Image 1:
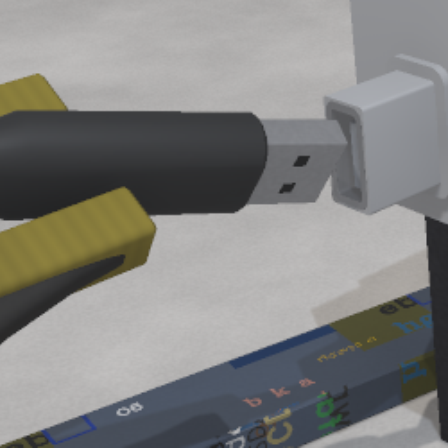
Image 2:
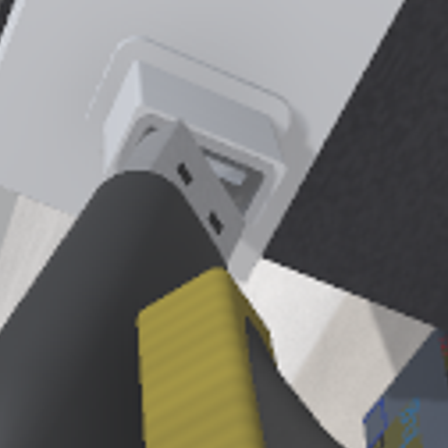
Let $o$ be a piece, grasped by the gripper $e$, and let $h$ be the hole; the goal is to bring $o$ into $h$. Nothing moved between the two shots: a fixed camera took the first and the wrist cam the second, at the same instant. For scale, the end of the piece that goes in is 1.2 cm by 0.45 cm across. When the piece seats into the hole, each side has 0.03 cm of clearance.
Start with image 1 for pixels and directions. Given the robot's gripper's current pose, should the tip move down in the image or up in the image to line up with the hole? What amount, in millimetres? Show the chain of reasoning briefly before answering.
Tip at (327, 161), hole at (346, 155)
Gap along the axis ≈ 3.9 mm
Pushed straight in, it lands at (349, 152)
Its miss has a component of 2.1 px up in the image
Scale that way ≈ 7.34 px/mm
Offset = 2.1 / 7.34 = 0.3 mm
Answer: 0.3 mm down
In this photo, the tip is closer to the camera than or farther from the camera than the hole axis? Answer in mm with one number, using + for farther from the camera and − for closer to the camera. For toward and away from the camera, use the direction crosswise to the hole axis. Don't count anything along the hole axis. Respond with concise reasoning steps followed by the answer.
Image 1: tip at (327, 161), hole at (346, 155)
Image 2: tip at (195, 180), hole at (195, 172)
Let g be the gap along the axis, d the offset away from image 1's camera, and s the offset downward in image 1
s ≈ -0.3 mm
In image 1 it looks 2.7 mm out along the axis: 0.82 g + 0.57 d = 2.7
In image 2 it looks 0.7 mm out along the axis: 0.39 g + 0.91 d + 0.13 s = 0.7
Solving: g = 3.9 mm, d = -0.9 mm
Answer: -0.9
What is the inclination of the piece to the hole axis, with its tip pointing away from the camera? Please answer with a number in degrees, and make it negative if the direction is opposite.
-3
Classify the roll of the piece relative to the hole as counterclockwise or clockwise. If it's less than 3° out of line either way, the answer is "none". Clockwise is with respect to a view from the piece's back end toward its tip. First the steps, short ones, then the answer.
Across its tip, its midline runs from (321, 149) to (332, 174)
Matched to the hole, that would run from (319, 157) to (335, 166)
So it's rolled about 32° clockwise
Answer: Clockwise
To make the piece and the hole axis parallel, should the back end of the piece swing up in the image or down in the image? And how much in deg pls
18° down
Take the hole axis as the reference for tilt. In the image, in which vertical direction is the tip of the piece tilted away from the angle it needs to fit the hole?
Down
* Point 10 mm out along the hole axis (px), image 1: (288, 179)
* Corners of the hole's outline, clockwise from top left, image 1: (331, 108), (355, 116), (362, 203), (338, 193)
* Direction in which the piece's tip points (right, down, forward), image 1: [0.79, 0.05, 0.61]
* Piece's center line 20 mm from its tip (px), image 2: (134, 289)
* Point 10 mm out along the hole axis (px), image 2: (203, 216)
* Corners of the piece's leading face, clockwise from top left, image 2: (141, 137), (181, 115), (248, 223), (208, 241)
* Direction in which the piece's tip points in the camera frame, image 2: [0.32, -0.59, 0.74]
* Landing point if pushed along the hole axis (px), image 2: (192, 164)
